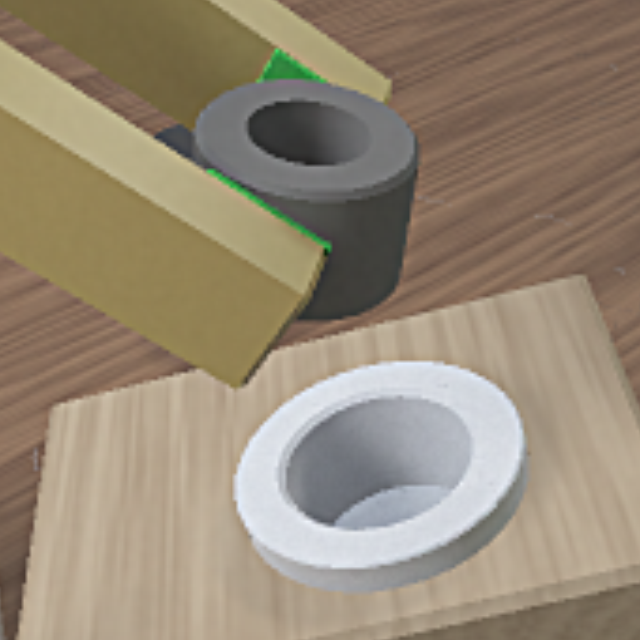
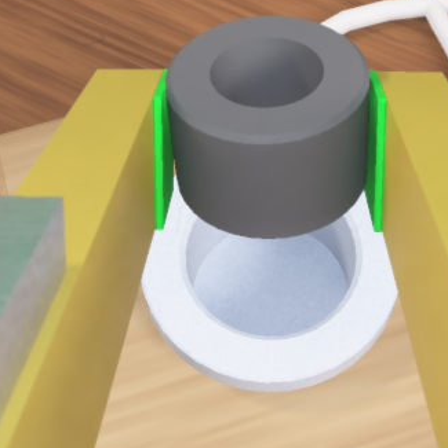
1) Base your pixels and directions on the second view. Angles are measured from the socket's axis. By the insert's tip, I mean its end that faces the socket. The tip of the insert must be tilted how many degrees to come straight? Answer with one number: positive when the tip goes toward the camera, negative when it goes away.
-19°

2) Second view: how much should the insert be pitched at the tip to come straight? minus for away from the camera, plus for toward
-19°

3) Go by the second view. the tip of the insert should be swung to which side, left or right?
left

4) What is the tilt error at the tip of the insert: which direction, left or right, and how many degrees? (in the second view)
Right, 3°

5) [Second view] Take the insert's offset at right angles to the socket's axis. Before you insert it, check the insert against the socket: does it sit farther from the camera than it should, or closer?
Closer

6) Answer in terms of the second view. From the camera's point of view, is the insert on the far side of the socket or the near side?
The near side

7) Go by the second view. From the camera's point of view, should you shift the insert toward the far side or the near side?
The far side
